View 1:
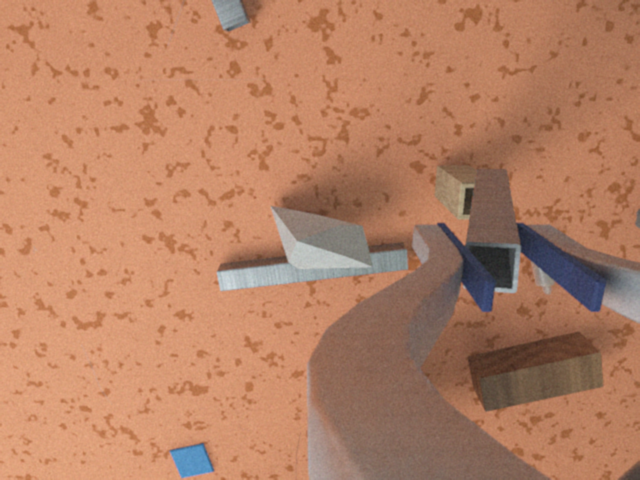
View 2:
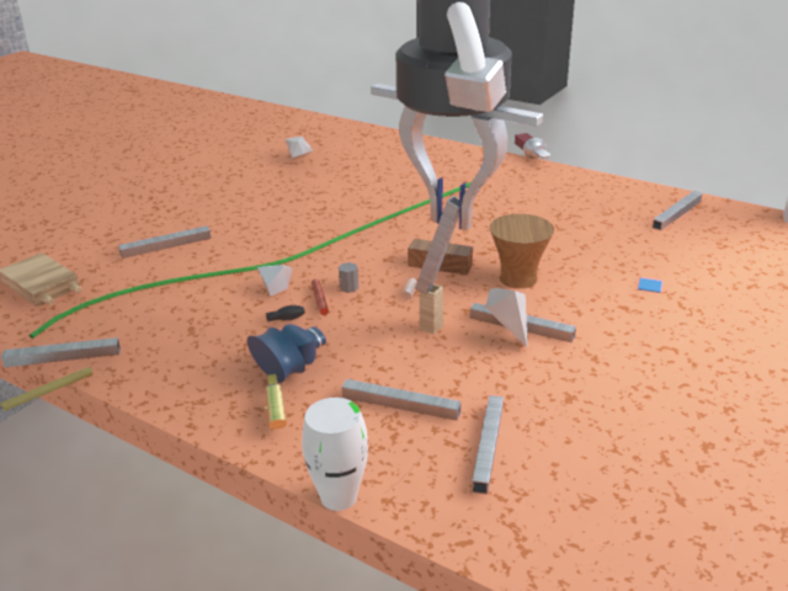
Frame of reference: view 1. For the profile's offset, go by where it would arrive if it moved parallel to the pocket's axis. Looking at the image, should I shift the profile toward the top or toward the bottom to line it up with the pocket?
Shift it toward the bottom of the image.
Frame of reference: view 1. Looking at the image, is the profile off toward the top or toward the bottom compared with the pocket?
It's off toward the top of the image.
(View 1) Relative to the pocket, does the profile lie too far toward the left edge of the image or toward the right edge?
It lies too far toward the right edge.
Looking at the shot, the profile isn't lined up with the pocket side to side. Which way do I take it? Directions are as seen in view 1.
Left
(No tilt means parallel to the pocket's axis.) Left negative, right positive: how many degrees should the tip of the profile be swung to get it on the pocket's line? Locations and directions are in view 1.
-19°
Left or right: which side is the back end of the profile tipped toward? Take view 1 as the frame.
Left
